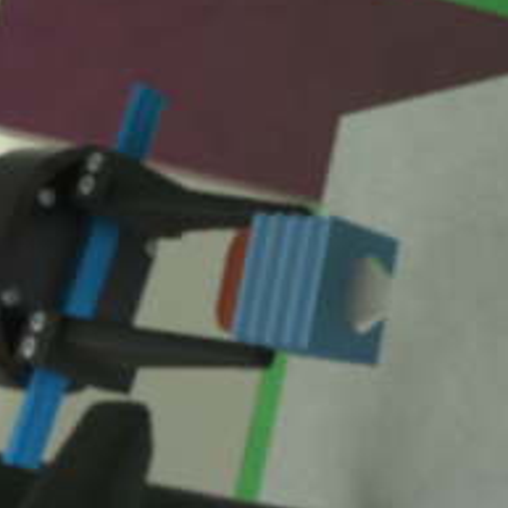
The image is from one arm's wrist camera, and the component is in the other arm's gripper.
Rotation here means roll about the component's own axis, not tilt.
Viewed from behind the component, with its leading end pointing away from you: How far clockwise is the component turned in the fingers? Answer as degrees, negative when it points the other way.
+8.0
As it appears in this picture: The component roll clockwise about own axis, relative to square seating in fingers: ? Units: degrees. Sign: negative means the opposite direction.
-8.0
